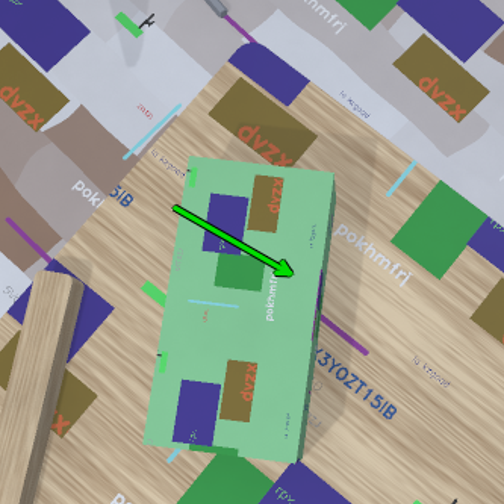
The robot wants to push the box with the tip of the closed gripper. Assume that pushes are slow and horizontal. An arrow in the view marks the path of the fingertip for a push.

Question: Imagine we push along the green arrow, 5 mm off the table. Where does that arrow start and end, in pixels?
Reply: From (175, 208) to (289, 273)

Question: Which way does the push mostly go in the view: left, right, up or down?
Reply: right

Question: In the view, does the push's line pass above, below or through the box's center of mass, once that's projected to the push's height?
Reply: Above it

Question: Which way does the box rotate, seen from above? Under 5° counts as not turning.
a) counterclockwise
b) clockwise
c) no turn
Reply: b
